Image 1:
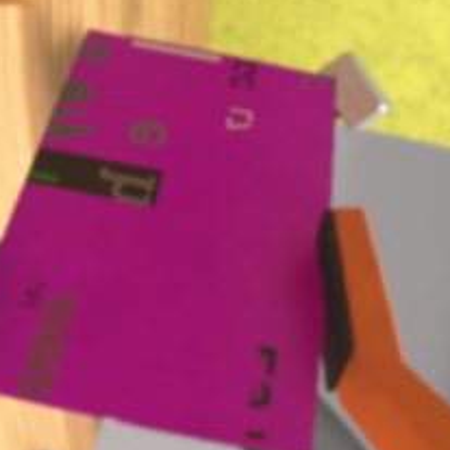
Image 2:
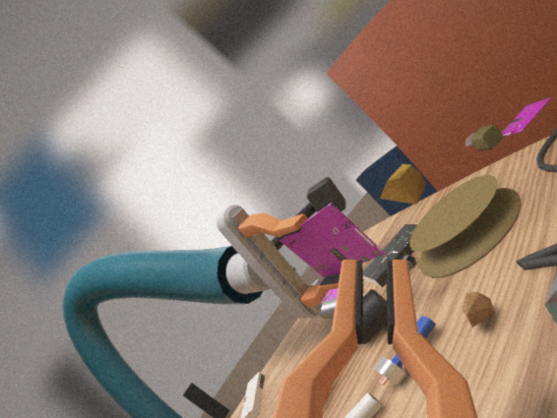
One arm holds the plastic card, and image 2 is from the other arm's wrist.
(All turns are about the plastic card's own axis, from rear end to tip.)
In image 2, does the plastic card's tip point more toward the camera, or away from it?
Toward

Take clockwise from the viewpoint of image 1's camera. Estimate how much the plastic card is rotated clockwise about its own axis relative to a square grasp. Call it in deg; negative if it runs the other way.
5

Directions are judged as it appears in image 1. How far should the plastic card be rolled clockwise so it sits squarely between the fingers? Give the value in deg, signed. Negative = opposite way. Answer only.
-5

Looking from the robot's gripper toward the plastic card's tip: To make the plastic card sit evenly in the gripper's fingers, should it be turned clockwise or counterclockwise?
Counterclockwise

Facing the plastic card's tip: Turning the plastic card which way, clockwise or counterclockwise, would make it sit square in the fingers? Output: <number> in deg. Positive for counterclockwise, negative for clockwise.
-5
